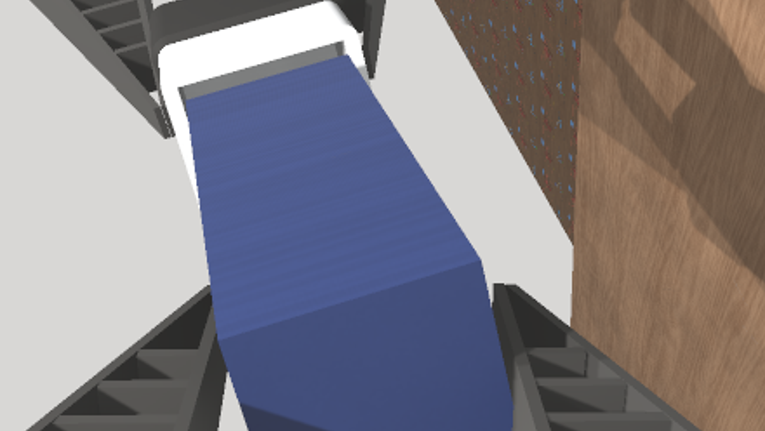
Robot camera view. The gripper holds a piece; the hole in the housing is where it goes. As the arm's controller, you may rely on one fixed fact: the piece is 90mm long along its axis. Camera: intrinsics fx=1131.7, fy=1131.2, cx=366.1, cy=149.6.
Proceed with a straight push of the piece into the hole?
Yes. It's lined up and straight, so slide it straight in.
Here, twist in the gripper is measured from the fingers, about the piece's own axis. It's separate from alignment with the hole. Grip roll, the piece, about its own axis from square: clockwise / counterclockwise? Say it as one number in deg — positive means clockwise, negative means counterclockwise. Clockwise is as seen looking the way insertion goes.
-13
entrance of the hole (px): (283, 141)
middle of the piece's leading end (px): (288, 152)
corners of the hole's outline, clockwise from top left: (177, 87), (343, 40), (381, 191), (225, 237)
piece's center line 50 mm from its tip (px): (329, 266)
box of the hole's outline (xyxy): [177, 40, 381, 237]
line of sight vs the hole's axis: 21 degrees
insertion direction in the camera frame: [-0.19, -0.34, 0.92]
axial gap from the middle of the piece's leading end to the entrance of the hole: 6 mm
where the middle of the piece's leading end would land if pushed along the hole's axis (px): (285, 142)
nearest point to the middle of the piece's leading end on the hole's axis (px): (286, 150)
